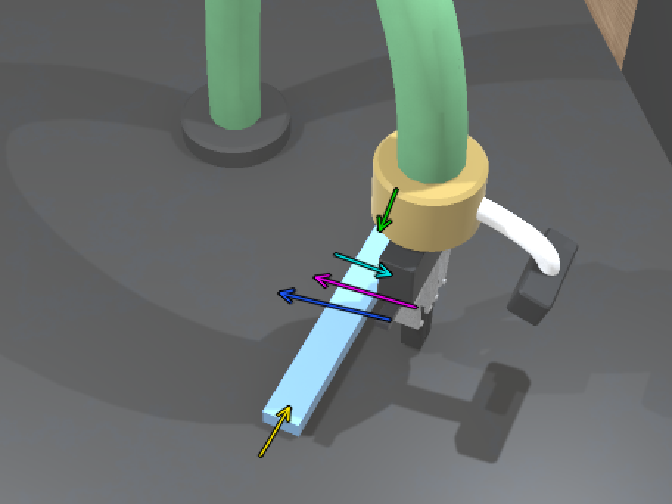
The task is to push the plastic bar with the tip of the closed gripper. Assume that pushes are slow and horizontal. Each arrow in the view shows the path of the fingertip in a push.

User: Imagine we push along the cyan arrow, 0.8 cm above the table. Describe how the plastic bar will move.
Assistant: It slides, and turns clockwise by about 20° (seen from above).
